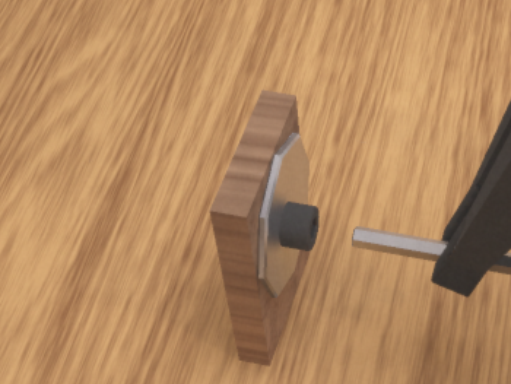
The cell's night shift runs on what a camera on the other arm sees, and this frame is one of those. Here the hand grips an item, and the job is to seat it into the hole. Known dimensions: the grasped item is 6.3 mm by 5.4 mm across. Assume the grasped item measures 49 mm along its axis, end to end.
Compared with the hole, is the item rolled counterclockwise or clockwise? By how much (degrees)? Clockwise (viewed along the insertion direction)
Hard to tell from this view: probably between 7° clockwise and 25° counterclockwise. I'd look again from closer, or from another side.
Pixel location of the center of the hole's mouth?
[313, 229]
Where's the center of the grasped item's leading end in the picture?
[353, 236]
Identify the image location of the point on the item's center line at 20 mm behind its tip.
[421, 248]
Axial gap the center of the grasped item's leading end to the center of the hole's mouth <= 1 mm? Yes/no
No
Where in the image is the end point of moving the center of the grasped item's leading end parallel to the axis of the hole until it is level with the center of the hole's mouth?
[313, 229]
